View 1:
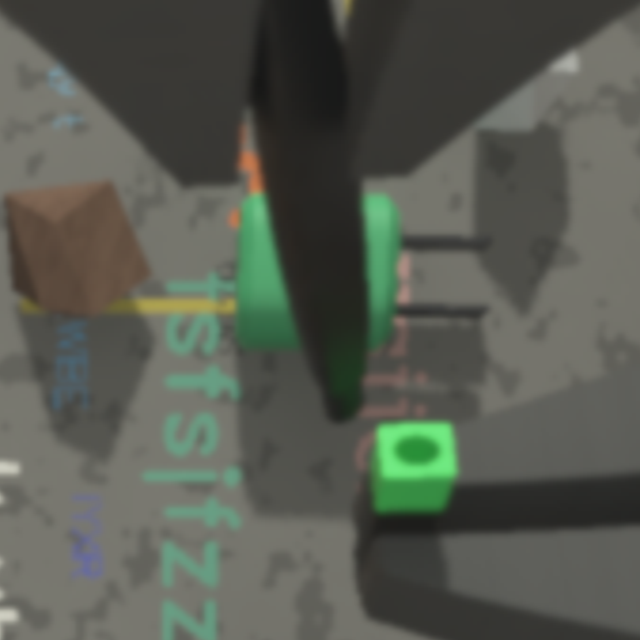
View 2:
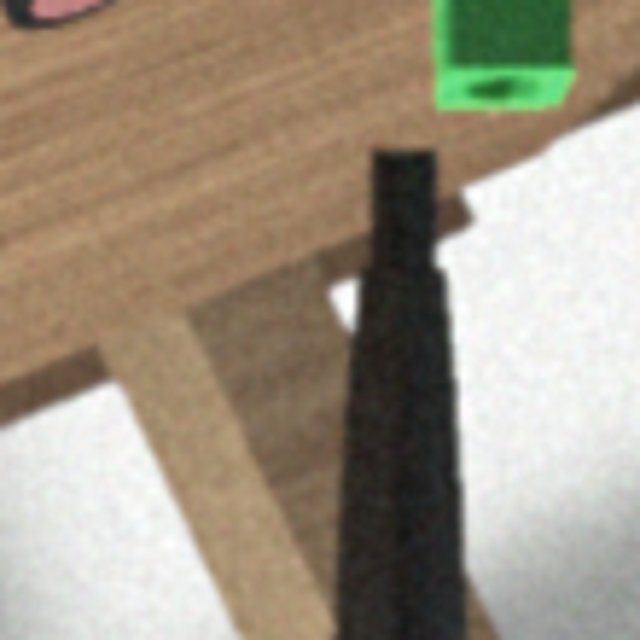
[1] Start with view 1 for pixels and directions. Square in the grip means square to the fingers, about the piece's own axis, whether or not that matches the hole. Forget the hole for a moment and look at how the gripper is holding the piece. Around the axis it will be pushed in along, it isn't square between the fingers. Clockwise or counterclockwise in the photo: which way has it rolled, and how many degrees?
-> counterclockwise, 28 degrees

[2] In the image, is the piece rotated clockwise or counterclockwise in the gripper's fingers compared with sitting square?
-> counterclockwise

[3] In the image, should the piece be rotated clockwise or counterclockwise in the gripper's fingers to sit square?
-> clockwise

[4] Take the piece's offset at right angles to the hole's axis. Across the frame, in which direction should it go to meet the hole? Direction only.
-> right

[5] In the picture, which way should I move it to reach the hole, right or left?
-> right

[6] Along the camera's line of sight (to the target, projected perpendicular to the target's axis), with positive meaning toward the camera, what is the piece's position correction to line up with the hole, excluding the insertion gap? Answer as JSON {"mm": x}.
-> {"mm": 2.8}

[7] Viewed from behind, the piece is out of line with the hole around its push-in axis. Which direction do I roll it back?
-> Clockwise

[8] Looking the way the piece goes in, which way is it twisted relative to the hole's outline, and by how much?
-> Counterclockwise, 28°

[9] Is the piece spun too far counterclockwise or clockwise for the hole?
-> Counterclockwise

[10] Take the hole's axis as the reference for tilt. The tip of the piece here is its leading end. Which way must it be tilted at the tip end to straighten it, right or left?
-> left

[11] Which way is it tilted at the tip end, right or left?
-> right

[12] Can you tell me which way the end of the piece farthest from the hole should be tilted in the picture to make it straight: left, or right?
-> Right
